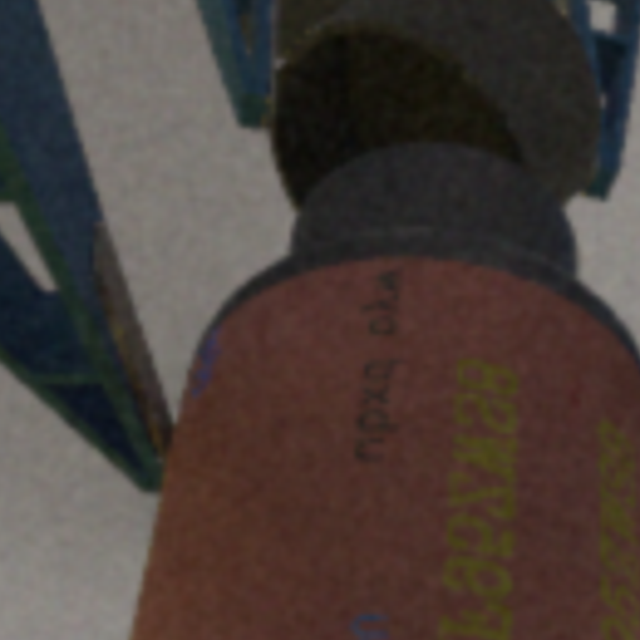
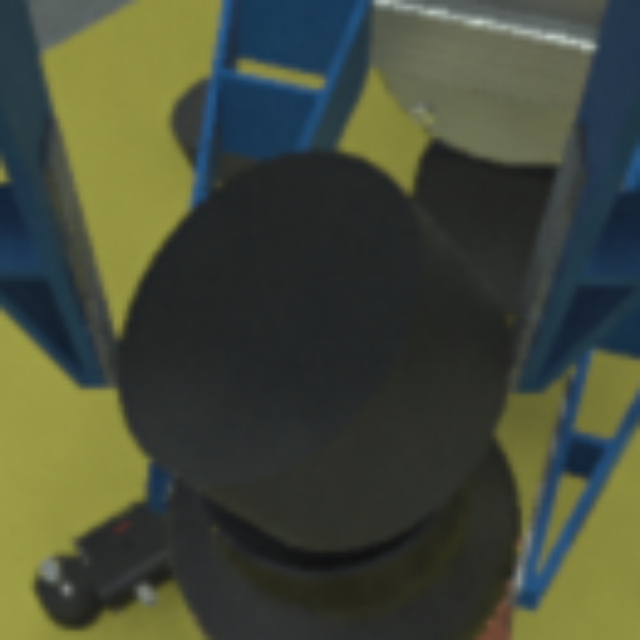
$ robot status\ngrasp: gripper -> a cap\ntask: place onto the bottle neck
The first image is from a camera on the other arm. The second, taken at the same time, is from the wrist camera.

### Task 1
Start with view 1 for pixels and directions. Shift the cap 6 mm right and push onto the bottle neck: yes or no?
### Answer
No. Swing the cap's back end 26 deg left and 3 deg to the near side, pivoting on its leading end. Then make that move, and push it straight on.

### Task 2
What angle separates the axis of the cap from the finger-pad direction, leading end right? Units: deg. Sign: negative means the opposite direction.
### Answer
-33
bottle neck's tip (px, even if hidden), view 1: (433, 264)
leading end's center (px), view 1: (393, 172)
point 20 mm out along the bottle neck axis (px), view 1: (441, 166)
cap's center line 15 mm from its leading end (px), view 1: (446, 122)
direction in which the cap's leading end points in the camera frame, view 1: [-0.50, 0.67, -0.55]
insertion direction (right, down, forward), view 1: [-0.07, 0.83, -0.56]
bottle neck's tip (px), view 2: (323, 445)
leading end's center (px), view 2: (361, 394)
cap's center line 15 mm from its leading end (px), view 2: (295, 341)
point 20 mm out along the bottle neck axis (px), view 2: (307, 379)
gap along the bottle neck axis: 17 mm
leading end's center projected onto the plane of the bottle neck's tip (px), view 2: (370, 450)
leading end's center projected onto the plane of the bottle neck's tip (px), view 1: (384, 257)
